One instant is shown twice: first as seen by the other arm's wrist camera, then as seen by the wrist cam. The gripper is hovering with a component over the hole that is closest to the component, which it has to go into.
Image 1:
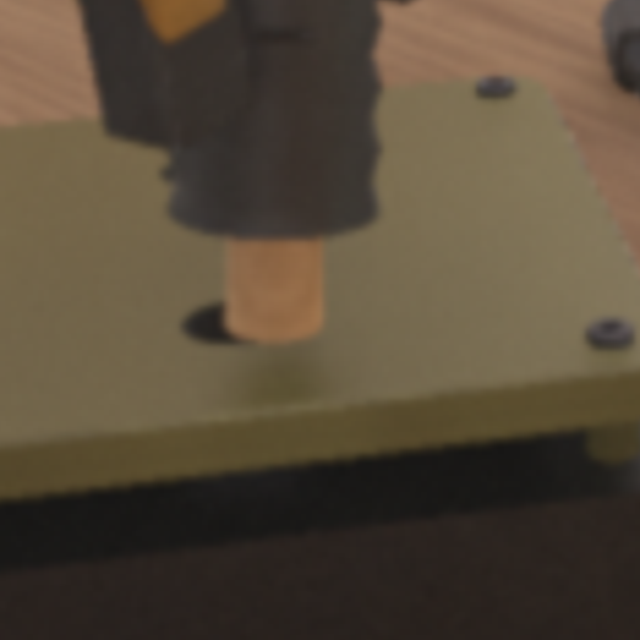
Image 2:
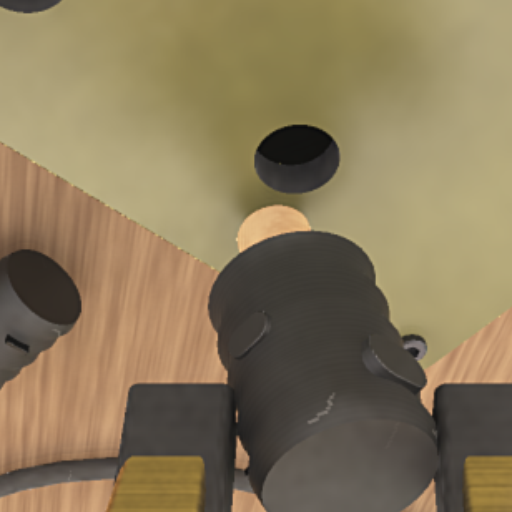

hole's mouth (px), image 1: (233, 321)
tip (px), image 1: (274, 326)
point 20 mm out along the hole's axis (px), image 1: (212, 107)
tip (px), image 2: (272, 233)
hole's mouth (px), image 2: (297, 160)
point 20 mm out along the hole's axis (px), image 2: (316, 290)
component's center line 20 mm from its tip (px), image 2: (314, 363)
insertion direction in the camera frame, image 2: [-0.11, -0.73, 0.67]
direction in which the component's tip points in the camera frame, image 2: [-0.24, -0.71, 0.66]
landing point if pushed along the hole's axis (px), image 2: (270, 217)
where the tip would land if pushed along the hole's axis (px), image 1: (277, 354)
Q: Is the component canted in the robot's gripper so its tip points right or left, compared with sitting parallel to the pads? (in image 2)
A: left
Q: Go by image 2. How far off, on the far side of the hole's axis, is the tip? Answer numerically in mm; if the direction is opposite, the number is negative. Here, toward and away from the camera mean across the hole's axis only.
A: +7
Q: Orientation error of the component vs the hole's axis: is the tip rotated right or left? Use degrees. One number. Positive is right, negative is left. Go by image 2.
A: -7
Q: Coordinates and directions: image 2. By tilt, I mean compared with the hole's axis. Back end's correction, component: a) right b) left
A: b
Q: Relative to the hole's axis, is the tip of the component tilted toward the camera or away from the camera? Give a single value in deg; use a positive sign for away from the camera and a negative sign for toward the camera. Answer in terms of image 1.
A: -6
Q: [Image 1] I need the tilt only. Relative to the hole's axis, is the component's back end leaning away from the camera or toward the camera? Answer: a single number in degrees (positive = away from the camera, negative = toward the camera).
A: +6
